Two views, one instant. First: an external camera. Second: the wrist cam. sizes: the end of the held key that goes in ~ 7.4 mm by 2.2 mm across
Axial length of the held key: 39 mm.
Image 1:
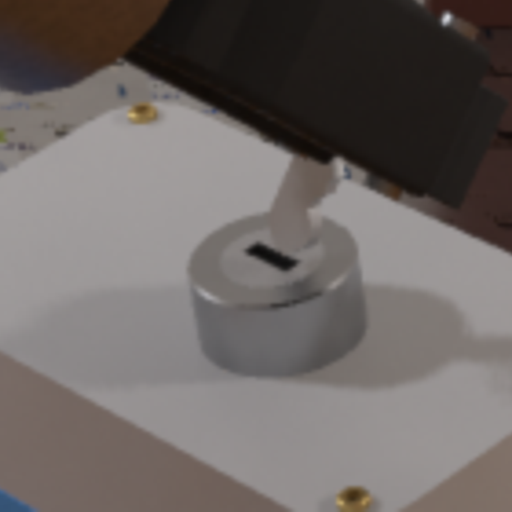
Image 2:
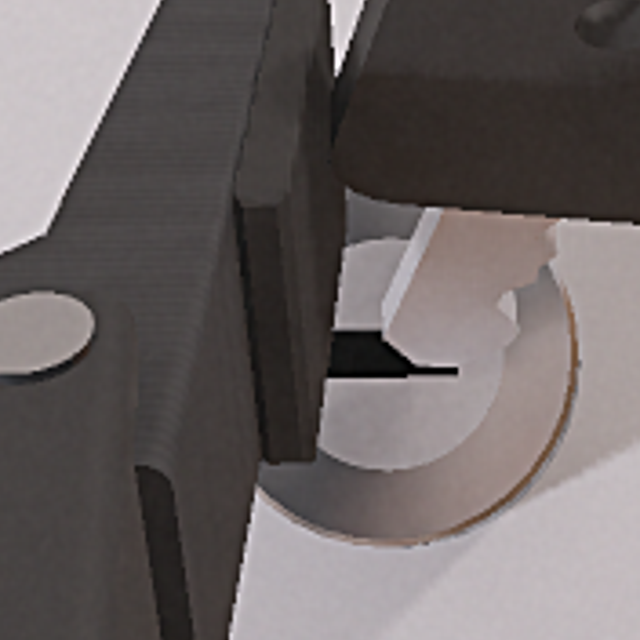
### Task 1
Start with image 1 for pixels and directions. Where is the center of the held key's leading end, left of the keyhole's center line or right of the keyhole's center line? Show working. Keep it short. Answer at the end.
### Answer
Tip at [284, 249], keyhole at [272, 257]
Gap along the axis ≈ 2.3 mm
Pushed straight in, it lands at [287, 264]
Its miss has a component of 13.6 px right
Scale that way ≈ 7.82 px/mm
Offset = 13.6 / 7.82 = 1.7 mm
So: right
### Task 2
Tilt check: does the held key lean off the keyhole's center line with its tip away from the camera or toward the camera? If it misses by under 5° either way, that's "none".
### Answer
none
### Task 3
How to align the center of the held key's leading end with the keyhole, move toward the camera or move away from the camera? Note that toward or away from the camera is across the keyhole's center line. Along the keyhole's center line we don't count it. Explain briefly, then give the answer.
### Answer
Tip at [284, 249], keyhole at [272, 257]
Gap along the axis ≈ 2.3 mm
Pushed straight in, it lands at [287, 264]
Its miss has a component of 9.7 px toward the camera
Scale that way ≈ 4.33 px/mm
Offset = 9.7 / 4.33 = 2.2 mm
So: away
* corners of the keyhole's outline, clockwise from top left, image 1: [242, 251], [258, 241], [301, 262], [285, 273]
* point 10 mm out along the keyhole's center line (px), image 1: [261, 190]
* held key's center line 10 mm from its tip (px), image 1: [312, 184]
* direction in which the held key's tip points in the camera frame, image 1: [-0.33, 0.88, 0.33]
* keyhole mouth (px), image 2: [389, 353]
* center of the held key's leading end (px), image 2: [435, 349]
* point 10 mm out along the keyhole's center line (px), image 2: [373, 338]
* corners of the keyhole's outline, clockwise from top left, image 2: [320, 329], [458, 327], [458, 376], [319, 379]
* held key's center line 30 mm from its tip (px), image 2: [585, 56]
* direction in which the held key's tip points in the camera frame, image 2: [-0.29, 0.57, 0.77]
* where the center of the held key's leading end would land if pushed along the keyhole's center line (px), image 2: [437, 352]
